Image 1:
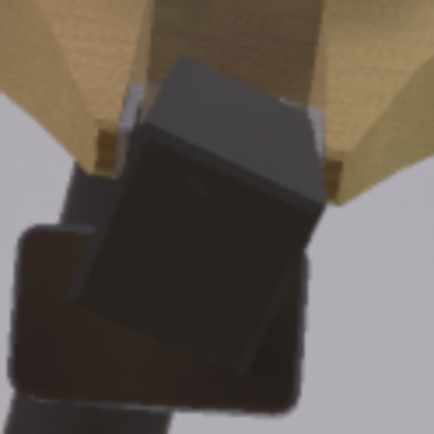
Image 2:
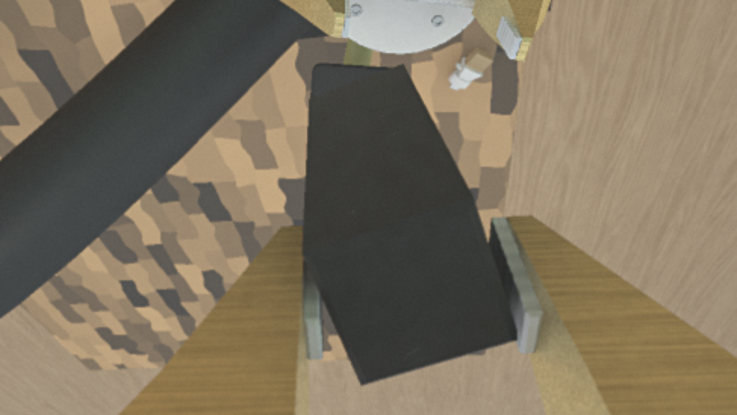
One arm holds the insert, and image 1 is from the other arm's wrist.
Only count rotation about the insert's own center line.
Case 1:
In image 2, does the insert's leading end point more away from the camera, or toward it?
away
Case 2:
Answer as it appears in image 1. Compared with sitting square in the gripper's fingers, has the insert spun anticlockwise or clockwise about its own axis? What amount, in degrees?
clockwise, 17.6°
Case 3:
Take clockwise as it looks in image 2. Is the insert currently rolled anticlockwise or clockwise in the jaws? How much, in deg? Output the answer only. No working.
anticlockwise, 17.6°
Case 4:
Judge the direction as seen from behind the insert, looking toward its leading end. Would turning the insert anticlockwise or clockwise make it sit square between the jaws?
clockwise
